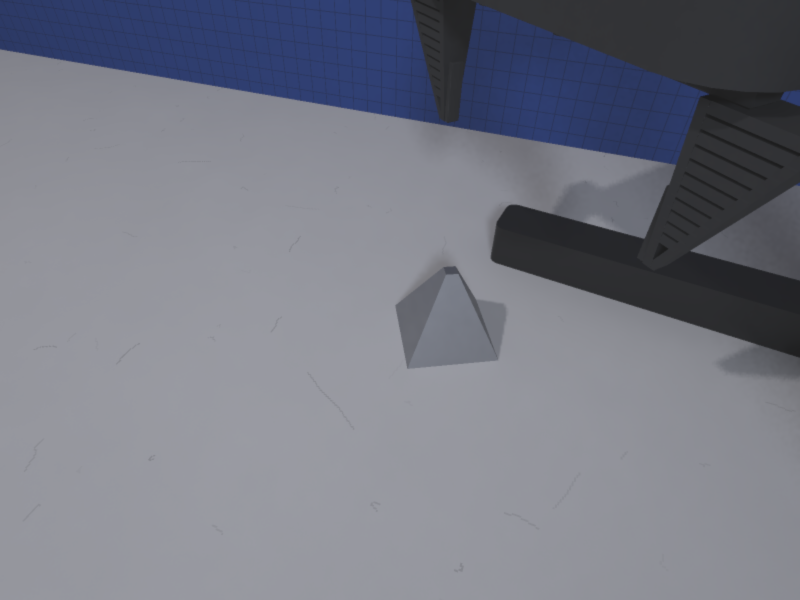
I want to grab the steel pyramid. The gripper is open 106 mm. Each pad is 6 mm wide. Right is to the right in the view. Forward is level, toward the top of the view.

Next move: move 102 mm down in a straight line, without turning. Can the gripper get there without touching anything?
No
